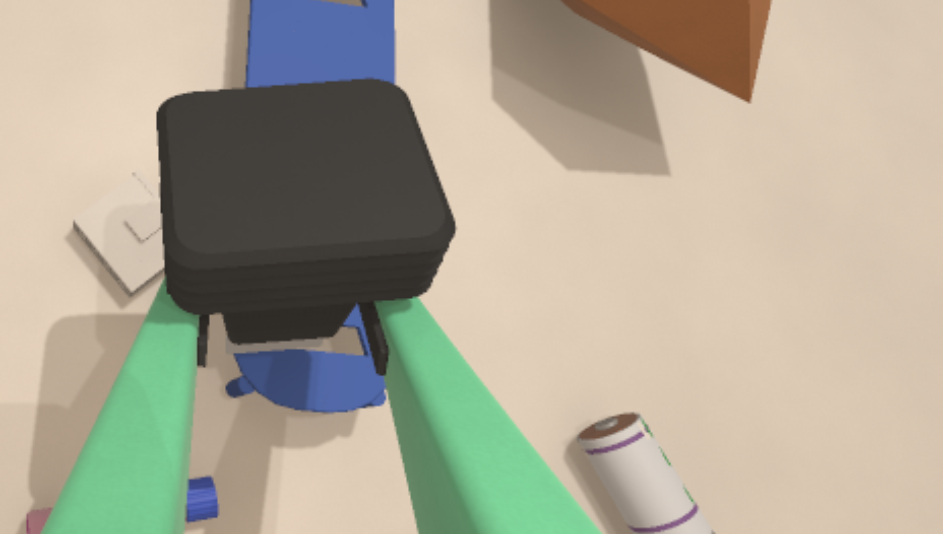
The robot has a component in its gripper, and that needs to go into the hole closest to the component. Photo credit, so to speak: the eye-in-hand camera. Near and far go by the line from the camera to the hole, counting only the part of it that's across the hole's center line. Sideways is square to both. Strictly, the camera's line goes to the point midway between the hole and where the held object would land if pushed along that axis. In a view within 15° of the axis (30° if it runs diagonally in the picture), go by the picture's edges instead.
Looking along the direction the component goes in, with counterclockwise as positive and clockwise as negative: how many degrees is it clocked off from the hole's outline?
8°
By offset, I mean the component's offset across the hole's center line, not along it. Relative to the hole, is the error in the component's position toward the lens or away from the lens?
Toward the lens
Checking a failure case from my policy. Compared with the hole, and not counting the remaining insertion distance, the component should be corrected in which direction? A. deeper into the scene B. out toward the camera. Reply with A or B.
A
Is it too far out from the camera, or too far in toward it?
Too far in toward the camera, 14.2 mm.
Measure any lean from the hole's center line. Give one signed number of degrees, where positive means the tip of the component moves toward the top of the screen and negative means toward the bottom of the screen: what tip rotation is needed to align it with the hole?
21
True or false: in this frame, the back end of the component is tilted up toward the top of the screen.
True
